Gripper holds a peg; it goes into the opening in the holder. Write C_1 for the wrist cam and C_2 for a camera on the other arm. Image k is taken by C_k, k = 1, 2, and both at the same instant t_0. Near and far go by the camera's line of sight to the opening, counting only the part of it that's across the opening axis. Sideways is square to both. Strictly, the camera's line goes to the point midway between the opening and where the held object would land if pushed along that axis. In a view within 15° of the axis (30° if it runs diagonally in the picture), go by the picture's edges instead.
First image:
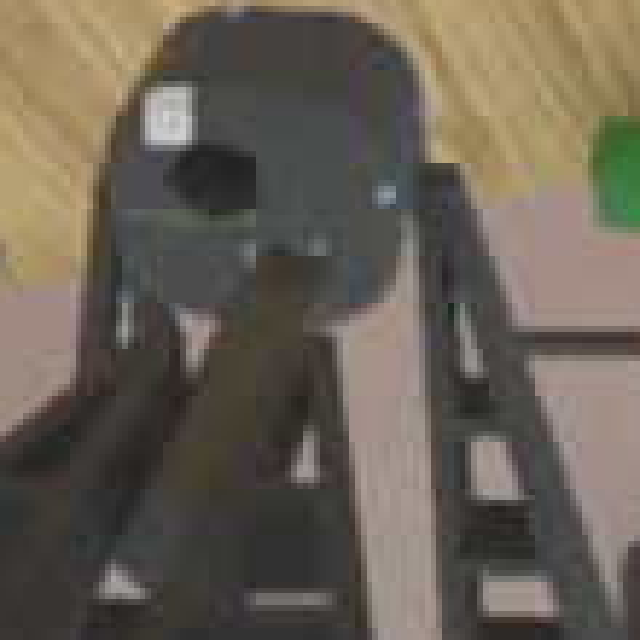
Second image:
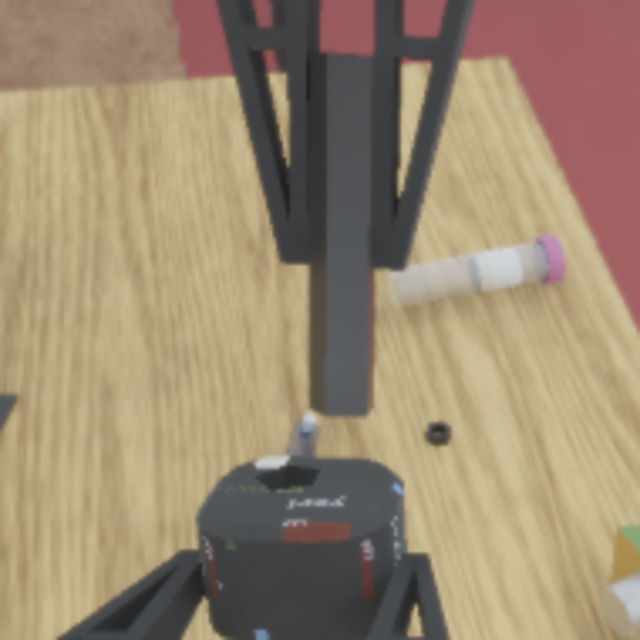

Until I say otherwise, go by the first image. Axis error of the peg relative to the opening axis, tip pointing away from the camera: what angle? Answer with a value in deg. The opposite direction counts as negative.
9.4
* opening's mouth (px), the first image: [215, 180]
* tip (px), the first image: [290, 286]
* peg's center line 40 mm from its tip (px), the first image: [173, 543]
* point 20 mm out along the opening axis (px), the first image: [149, 315]
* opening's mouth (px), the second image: [288, 477]
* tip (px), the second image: [342, 411]
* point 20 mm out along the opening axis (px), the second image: [273, 327]
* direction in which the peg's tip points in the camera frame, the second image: [-0.06, 0.95, 0.29]
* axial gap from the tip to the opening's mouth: 10.5 mm
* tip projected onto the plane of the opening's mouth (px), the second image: [349, 488]
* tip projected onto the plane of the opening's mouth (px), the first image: [318, 217]
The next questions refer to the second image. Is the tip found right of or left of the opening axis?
right
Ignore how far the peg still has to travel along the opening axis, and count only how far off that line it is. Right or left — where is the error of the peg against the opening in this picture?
Right
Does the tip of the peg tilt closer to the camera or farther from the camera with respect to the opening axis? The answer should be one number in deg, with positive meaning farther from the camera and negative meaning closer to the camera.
-8.2
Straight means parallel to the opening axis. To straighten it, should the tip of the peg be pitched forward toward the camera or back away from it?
The tip should be pitched back away from the camera.
